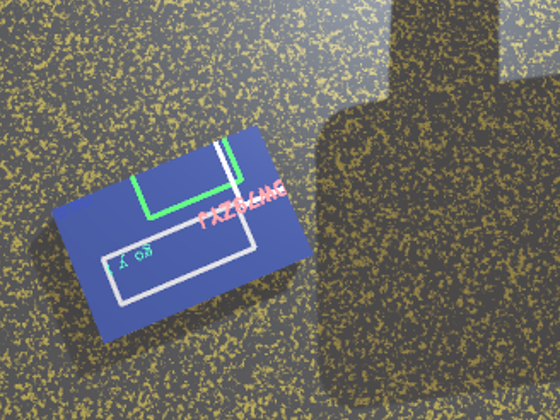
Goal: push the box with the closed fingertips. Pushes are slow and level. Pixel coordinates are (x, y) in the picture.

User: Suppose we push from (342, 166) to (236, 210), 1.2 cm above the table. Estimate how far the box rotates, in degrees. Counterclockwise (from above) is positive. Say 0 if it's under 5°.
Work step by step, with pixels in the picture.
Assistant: In the picture, it goes mostly left.
The center of mass is at (181, 233).
The push's line passes through the center of mass.
Pushing left, through the center of mass, slides it with almost no turn.
Answer: 0
